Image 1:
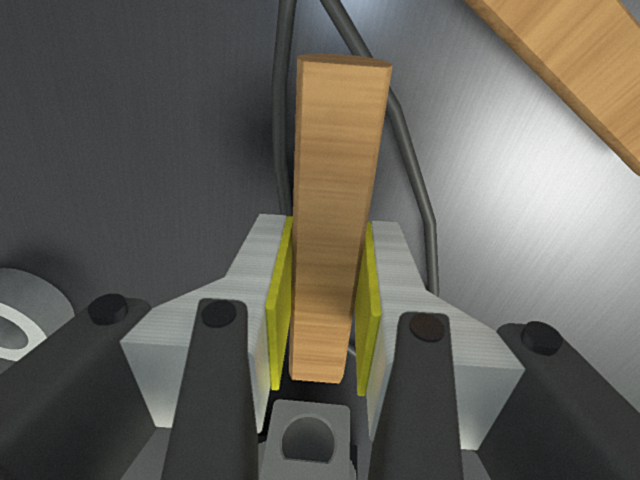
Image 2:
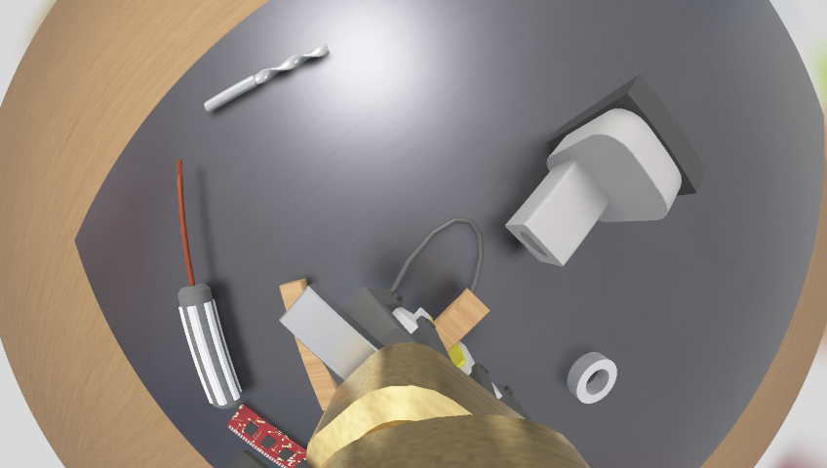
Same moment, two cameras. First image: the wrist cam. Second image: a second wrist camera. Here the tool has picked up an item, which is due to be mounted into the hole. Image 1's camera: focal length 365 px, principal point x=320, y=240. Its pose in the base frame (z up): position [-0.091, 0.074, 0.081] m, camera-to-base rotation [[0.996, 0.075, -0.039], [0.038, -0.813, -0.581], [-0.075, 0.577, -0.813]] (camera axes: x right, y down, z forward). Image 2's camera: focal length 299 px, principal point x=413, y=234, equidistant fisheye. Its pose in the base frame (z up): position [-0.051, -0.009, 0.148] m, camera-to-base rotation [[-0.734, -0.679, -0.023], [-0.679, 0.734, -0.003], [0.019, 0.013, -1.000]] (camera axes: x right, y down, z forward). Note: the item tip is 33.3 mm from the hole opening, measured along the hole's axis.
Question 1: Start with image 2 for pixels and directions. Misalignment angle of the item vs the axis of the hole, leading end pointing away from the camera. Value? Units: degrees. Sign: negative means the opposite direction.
-2

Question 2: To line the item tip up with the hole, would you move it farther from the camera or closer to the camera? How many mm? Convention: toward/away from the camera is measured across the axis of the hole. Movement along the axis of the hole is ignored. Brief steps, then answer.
Image 2: leading end at x=478, y=299, hole at x=532, y=244
Image 1: leading end at x=316, y=367, hole at x=308, y=441
Let g be the gap along the axis, d the offset away from image 2's camera, and s the offset to the right in image 2
s ≈ -2.0 mm
In image 2 it looks 32.8 mm out along the axis: 0.97 g + 0.24 d = 32.8
In image 1 it looks 16.7 mm out along the axis: 0.43 g + 0.87 d - 0.25 s = 16.7
Solving: g = 33.3 mm, d = 2.2 mm
So: Closer, 2.2 mm

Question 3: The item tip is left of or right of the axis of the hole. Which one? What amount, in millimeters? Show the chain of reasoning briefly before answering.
Leading end at x=478, y=299, hole at x=532, y=244
Gap along the axis ≈ 33.3 mm
Pushed straight in, it lands at x=528, y=242
Its miss has a component of 4.5 px left
Scale that way ≈ 2.25 px/mm
Offset = 4.5 / 2.25 = 2.0 mm
So: Left, 2.0 mm

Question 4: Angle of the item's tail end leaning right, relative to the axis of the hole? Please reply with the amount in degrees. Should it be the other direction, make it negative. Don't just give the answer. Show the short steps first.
Leading end at x=478, y=299
20 mm back along its center line: x=445, y=331
If it were straight, that would be at x=446, y=332
The difference has a component of 1.5 px left
At about 2.26 px/mm, that's 1.5 / 2.26 = 0.7 mm
Its tail end leans asin(0.7 / 20) = 2° that way, so its leading end points right
So: -2

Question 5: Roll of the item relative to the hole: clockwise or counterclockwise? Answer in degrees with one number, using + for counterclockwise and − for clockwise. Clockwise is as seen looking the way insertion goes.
1
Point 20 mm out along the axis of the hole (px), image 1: x=309, y=405
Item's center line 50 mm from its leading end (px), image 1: x=332, y=192
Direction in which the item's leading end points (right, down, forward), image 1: [-0.06, 0.83, 0.55]
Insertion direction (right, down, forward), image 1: [-0.04, 0.81, 0.58]
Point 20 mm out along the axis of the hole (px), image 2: x=502, y=279
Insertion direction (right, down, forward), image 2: [0.68, -0.73, 0.00]
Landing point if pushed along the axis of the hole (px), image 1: x=313, y=432
